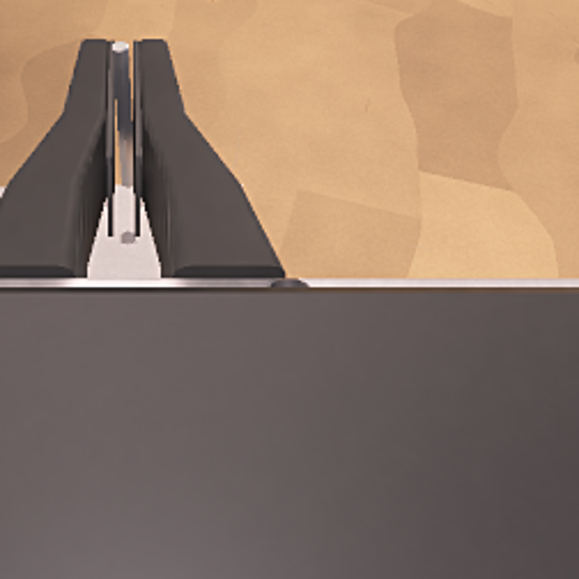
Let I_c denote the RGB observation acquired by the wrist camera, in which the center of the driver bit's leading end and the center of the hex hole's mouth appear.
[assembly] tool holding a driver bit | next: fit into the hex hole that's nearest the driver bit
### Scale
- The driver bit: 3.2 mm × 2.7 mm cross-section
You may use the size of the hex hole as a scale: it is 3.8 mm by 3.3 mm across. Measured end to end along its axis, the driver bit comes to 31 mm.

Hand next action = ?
Shift the driver bit 2.3 mm towards the camera. Then push it straight in.
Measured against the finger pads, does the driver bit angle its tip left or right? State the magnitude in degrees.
3 degrees right
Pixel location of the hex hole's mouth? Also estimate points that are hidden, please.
(128, 238)
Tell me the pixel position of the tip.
(128, 183)
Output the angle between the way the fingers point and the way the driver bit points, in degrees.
93
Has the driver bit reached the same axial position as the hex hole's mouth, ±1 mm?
No
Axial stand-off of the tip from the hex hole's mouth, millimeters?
13.9 mm
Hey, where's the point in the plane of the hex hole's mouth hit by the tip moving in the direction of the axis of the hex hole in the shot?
(129, 229)
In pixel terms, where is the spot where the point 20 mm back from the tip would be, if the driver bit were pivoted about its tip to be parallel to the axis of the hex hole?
(127, 103)
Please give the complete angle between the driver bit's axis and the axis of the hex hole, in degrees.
3
